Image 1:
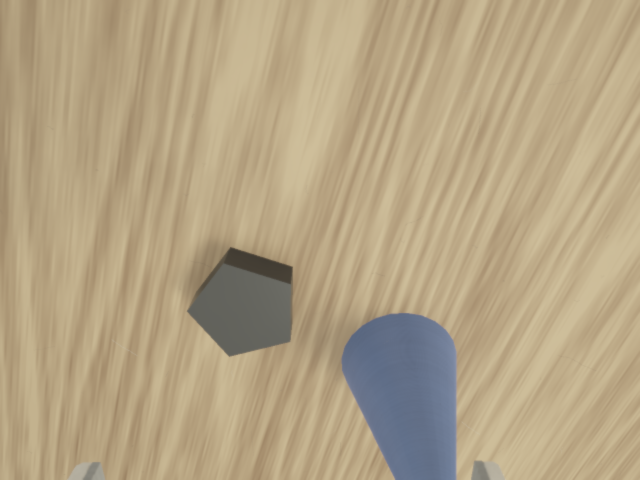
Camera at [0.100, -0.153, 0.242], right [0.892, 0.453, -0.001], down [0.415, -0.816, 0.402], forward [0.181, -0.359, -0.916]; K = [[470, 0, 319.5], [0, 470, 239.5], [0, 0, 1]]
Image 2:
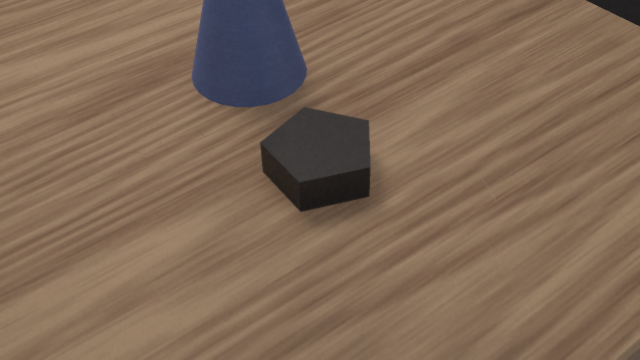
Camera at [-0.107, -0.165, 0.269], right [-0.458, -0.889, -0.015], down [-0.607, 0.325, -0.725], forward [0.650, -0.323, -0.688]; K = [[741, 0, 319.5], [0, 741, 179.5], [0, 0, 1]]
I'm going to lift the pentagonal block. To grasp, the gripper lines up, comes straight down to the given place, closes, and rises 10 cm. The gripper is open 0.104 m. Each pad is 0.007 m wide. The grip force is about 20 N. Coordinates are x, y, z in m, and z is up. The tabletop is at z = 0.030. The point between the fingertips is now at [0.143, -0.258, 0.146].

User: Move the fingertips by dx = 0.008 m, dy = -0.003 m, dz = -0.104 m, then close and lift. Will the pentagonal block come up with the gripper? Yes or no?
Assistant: No
